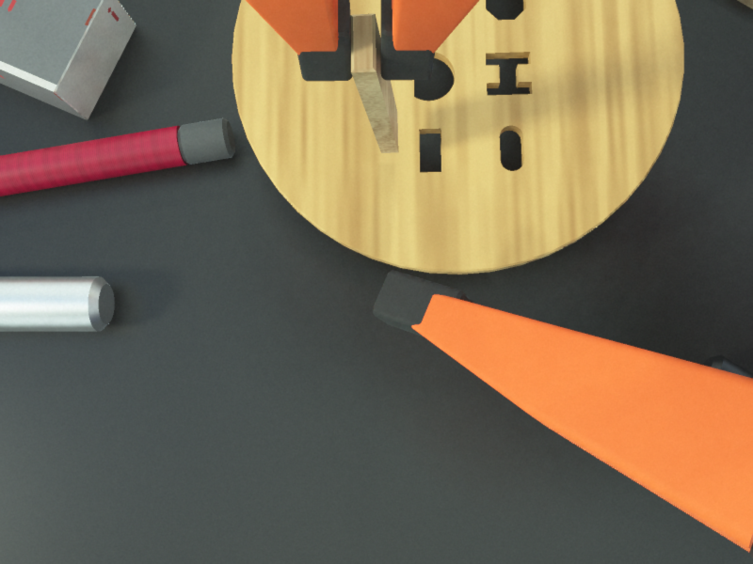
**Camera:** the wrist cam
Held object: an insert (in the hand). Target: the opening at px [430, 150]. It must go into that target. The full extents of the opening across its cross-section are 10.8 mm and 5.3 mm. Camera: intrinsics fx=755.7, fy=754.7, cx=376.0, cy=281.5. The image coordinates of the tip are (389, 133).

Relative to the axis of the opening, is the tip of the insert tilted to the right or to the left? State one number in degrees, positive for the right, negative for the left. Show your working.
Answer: Tip at (389, 133)
50 mm back along its center line: (366, 54)
If it were straight, that would be at (381, 29)
The difference has a component of 14.5 px to the left
At about 6.03 px/mm, that's 14.5 / 6.03 = 2.4 mm
Its top leans asin(2.4 / 50) = 3° that way, so its tip points to the right
Answer: 3
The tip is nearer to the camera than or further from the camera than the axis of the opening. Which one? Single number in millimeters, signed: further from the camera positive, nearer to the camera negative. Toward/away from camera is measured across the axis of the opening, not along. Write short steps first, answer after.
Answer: Tip at (389, 133), opening at (430, 150)
Gap along the axis ≈ 6.9 mm
Pushed straight in, it lands at (390, 143)
Its miss has a component of 7.7 px further from the camera
Scale that way ≈ 4.01 px/mm
Offset = 7.7 / 4.01 = 1.9 mm
Answer: 1.9
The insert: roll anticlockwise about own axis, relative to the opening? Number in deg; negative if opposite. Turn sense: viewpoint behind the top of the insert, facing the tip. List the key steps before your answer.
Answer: Across its tip, its midline runs from (383, 133) to (396, 133)
Matched to the opening, that would run from (383, 133) to (396, 133)
So it's rolled about 0°
Answer: 0
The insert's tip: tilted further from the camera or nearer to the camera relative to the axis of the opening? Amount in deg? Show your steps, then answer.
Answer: Tip at (389, 133)
50 mm back along its center line: (366, 54)
If it were straight, that would be at (381, 29)
The difference has a component of 23.8 px nearer to the camera
At about 5.67 px/mm, that's 23.8 / 5.67 = 4.2 mm
Its top leans asin(4.2 / 50) = 5° that way, so its tip points further from the camera
Answer: further, 5 degrees
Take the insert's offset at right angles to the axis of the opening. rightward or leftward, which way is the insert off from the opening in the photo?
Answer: leftward
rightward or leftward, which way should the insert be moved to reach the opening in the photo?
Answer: rightward
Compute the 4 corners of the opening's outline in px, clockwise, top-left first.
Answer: (419, 129), (441, 128), (442, 171), (420, 172)
